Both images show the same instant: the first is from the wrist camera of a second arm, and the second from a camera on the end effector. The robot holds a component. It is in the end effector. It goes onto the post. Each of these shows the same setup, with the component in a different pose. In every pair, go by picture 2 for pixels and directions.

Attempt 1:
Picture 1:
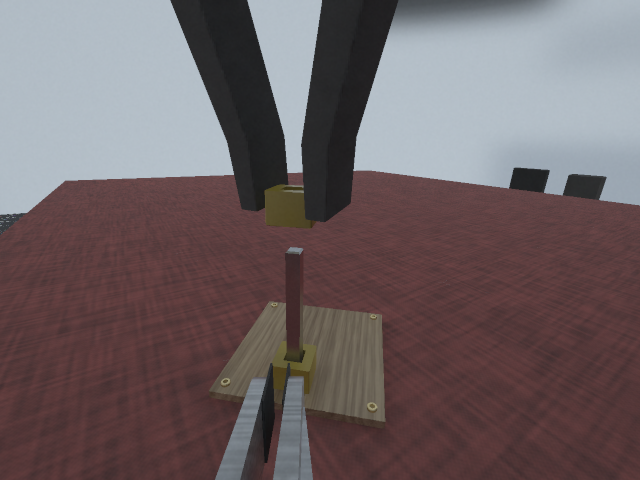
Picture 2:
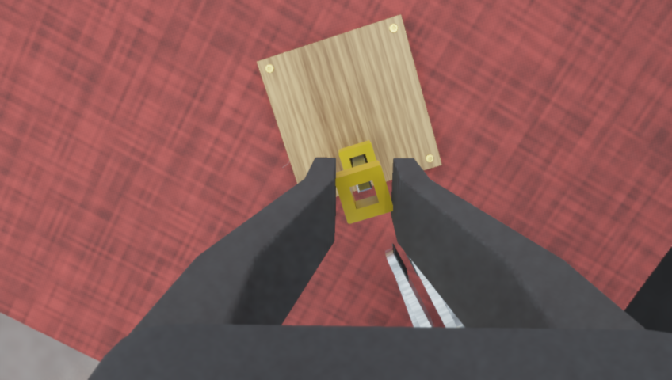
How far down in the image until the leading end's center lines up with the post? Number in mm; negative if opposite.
0.8
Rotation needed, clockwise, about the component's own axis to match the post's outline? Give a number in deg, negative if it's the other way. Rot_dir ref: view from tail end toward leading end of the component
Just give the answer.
0
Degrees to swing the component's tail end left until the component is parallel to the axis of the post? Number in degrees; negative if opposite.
0
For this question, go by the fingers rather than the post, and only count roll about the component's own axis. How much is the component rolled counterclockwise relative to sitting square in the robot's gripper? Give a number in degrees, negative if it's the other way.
18
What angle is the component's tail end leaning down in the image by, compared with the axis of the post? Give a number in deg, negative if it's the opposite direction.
0

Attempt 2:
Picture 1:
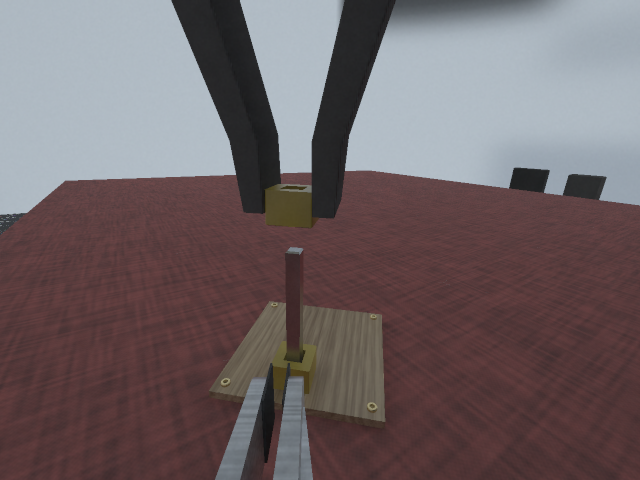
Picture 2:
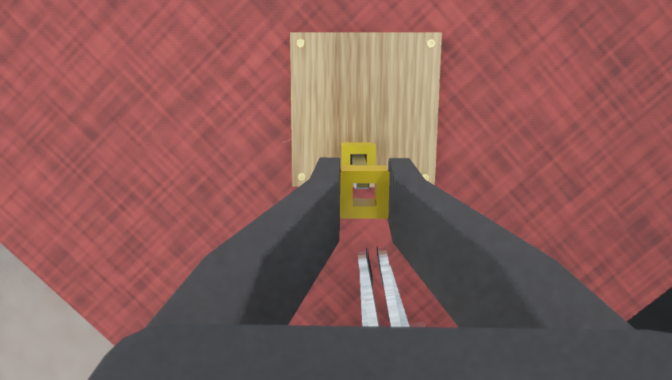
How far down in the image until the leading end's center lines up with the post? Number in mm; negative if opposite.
0.0
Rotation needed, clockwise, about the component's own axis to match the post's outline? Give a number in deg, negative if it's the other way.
0
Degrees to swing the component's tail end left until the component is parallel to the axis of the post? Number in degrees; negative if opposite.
0
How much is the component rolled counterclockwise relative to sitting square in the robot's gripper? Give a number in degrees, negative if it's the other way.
0
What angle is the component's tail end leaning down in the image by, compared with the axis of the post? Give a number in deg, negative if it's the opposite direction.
0
